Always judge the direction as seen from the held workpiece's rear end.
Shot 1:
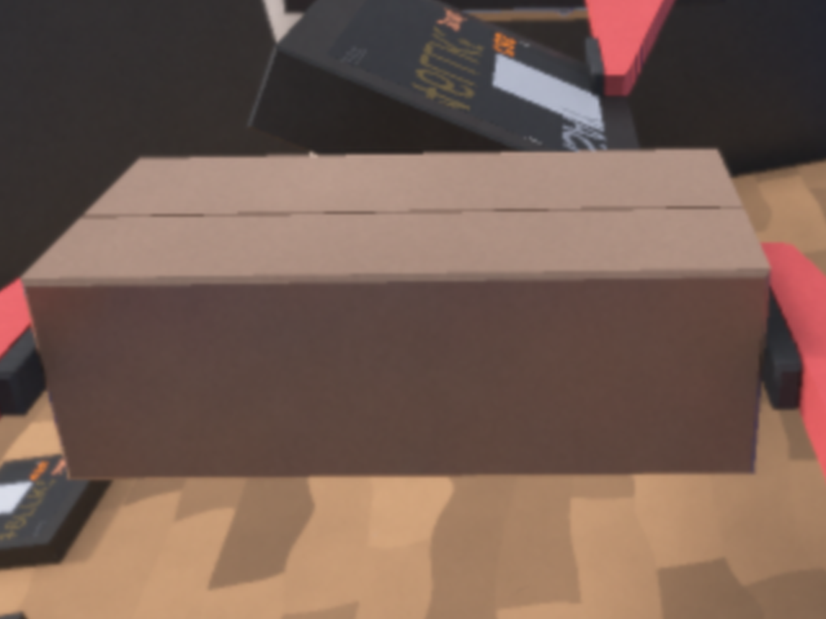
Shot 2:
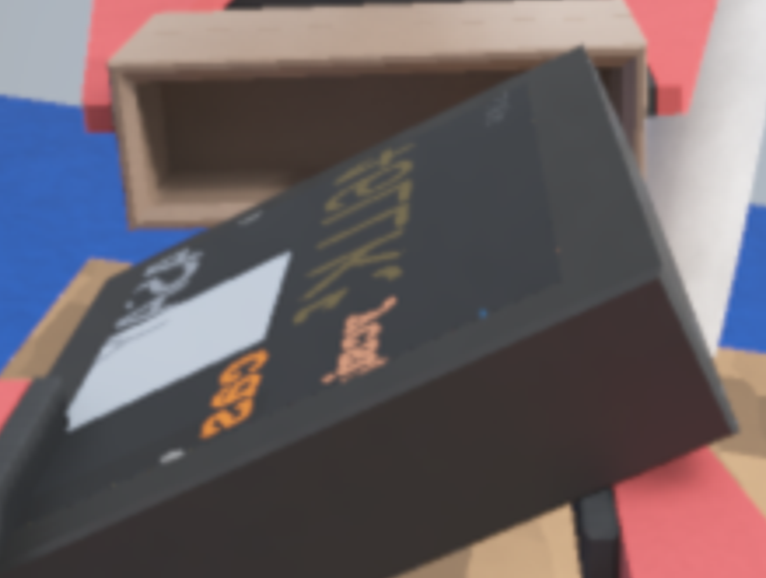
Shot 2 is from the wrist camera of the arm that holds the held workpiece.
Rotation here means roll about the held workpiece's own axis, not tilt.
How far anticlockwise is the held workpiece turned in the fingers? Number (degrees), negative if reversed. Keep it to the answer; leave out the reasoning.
25

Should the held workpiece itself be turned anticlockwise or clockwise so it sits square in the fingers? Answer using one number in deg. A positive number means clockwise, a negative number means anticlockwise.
25

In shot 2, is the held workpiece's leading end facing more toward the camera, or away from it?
Away
